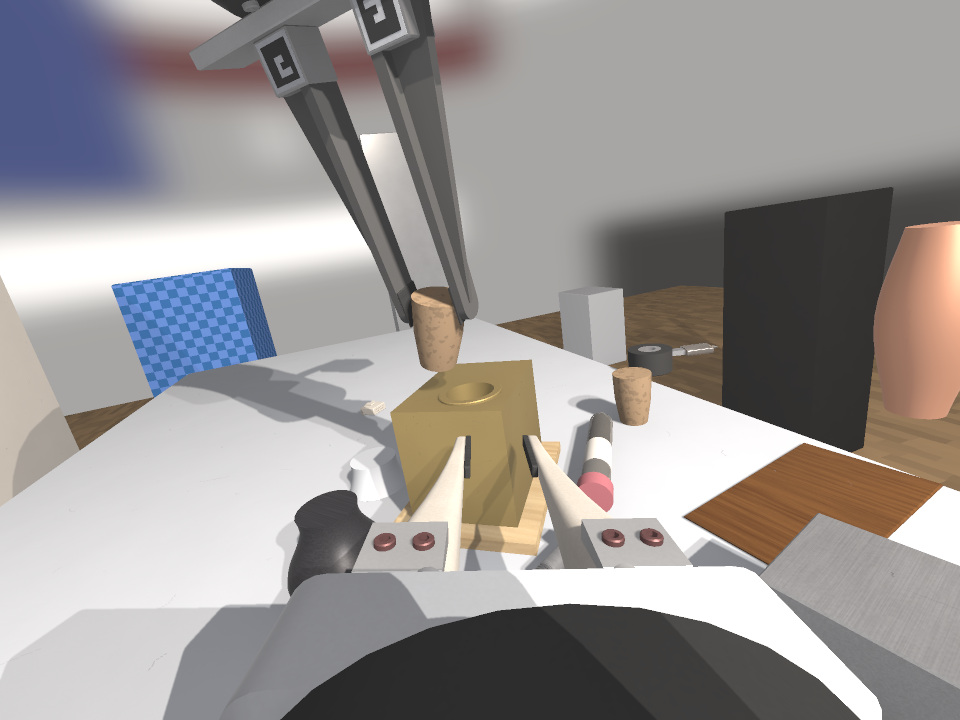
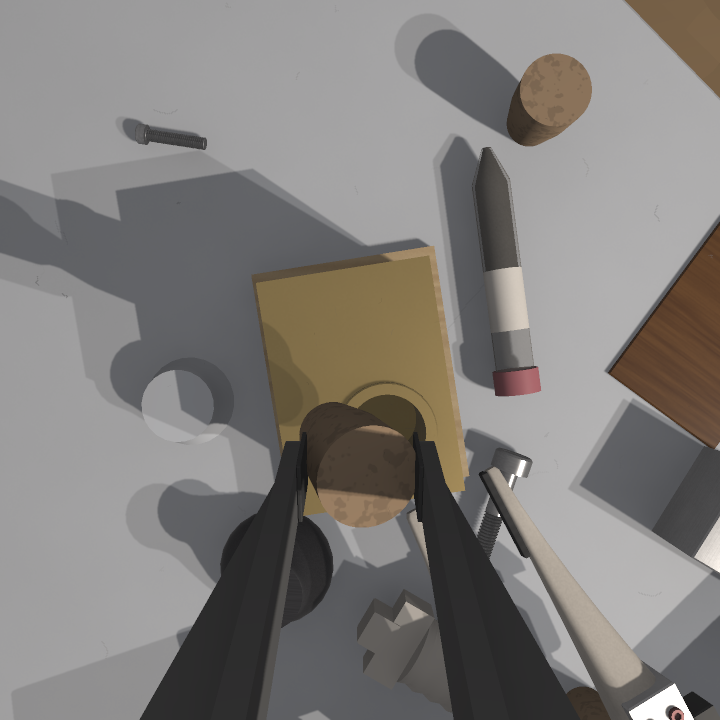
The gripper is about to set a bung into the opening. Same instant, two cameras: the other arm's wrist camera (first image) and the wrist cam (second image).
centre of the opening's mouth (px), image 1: [469, 390]
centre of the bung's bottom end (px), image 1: [438, 361]
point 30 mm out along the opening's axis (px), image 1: [460, 331]
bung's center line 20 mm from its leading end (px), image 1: [438, 326]
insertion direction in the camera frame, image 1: [0.15, 0.95, 0.26]
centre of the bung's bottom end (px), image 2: [330, 433]
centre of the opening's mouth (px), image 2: [387, 433]
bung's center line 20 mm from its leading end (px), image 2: [350, 456]
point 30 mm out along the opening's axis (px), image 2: [392, 450]
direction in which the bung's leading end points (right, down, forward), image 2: [-0.30, -0.19, 0.94]
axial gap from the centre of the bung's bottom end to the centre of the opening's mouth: 0.014 m
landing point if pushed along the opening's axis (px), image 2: [333, 426]
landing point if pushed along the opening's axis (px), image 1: [443, 388]
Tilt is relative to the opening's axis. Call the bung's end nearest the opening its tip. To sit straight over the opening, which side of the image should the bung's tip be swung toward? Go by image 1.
Right
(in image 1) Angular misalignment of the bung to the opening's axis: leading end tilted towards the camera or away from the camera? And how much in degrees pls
17° away
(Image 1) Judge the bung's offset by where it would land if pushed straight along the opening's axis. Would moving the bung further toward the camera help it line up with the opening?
Yes
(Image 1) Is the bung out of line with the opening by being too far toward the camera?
No
